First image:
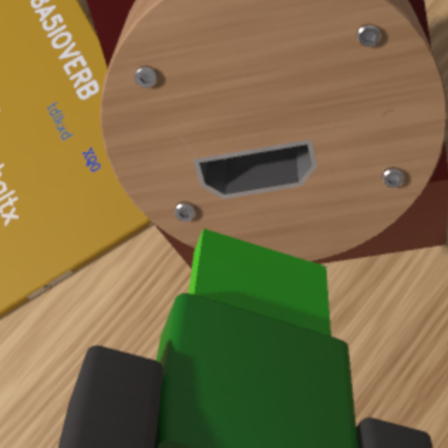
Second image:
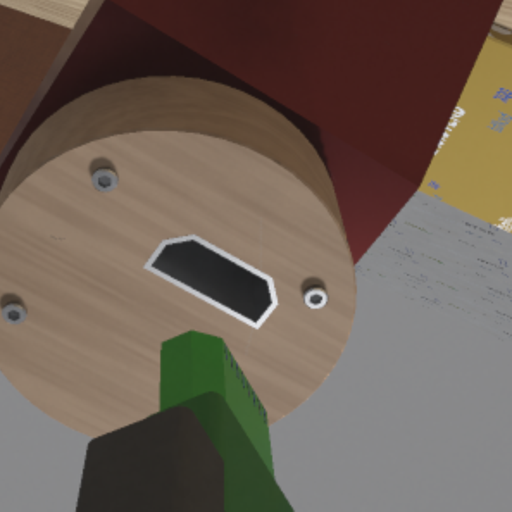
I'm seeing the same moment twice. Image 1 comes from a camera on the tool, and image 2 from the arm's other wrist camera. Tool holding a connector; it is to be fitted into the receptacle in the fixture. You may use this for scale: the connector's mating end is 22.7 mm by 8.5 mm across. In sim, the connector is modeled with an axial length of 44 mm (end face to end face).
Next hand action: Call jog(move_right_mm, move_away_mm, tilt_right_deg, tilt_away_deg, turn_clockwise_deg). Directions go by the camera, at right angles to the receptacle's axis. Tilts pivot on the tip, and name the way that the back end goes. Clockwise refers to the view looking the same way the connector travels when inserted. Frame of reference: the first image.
jog(-0.1, -0.1, 2, 0, -31)
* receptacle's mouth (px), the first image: (257, 171)
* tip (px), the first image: (257, 264)
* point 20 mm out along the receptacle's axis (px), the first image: (257, 230)
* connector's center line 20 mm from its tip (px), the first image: (253, 351)
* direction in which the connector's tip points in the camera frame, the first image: [0.07, -0.39, 0.92]
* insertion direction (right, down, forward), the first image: [0.04, -0.38, 0.92]
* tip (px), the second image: (219, 384)
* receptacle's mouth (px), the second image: (217, 277)
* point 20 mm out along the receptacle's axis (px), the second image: (218, 346)
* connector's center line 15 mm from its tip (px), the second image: (224, 457)
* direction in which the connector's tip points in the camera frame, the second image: [-0.02, -0.40, 0.92]
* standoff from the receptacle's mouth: 29.3 mm
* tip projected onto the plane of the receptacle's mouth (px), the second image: (217, 277)
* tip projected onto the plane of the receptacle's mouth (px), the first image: (257, 171)
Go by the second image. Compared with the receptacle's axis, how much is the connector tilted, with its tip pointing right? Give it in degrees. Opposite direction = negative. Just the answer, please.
-1
